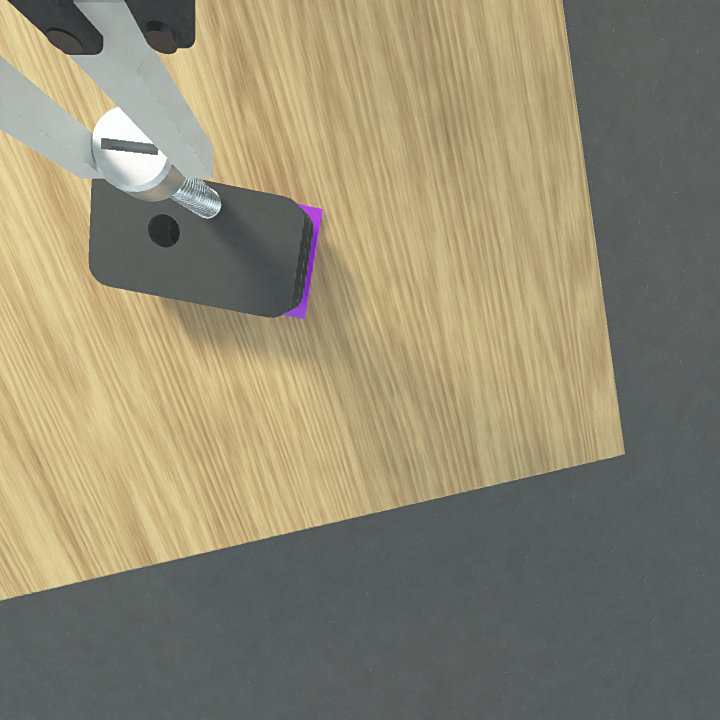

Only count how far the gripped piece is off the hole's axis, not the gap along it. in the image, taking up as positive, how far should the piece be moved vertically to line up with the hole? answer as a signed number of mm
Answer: -15.6 mm
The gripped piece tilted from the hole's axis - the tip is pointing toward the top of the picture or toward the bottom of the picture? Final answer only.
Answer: down
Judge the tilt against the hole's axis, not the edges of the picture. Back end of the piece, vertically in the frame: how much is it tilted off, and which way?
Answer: 6.3°, up
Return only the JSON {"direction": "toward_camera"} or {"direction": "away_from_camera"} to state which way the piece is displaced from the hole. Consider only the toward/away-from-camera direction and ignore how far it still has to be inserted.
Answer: {"direction": "toward_camera"}
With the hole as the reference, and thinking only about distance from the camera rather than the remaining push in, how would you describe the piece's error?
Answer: Closer to the camera than the target
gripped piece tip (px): [207, 203]
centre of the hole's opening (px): [163, 230]
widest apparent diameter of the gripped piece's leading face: 30 px
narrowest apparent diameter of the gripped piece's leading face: 28 px
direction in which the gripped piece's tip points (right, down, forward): [0.00, -0.11, 0.99]
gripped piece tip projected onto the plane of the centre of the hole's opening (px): [210, 205]
